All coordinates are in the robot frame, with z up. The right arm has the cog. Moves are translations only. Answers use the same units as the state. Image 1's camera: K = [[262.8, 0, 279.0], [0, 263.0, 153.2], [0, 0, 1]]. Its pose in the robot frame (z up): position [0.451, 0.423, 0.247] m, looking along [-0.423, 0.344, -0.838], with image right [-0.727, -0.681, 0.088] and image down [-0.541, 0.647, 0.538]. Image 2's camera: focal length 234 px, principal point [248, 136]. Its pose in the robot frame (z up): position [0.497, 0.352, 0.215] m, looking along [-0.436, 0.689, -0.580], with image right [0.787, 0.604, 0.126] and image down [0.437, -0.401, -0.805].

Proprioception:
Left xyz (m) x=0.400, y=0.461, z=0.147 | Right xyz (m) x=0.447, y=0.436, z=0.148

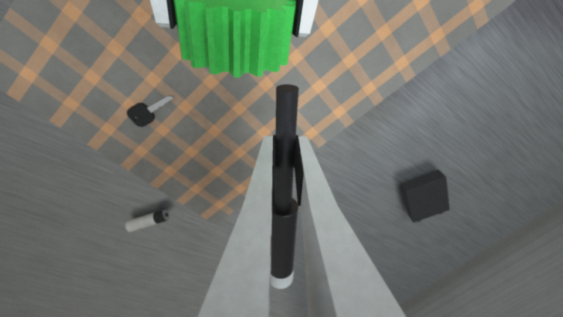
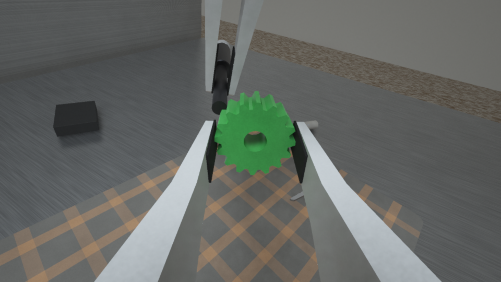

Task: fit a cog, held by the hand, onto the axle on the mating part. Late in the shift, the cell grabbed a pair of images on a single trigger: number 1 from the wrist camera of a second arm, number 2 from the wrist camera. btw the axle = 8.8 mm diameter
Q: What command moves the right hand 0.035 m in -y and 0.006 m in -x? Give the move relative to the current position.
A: x=-0.006, y=-0.035, z=0.000
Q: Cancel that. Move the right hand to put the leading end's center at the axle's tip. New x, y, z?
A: x=0.425, y=0.433, z=0.150
